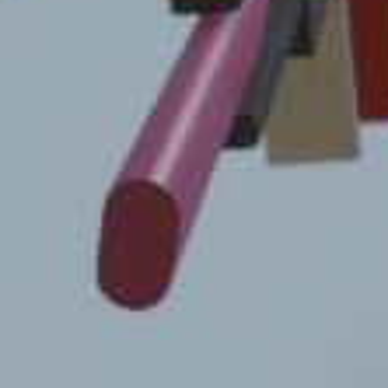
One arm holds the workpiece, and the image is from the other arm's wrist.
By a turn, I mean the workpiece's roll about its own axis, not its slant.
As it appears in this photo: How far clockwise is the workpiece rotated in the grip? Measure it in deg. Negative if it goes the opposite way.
15.2
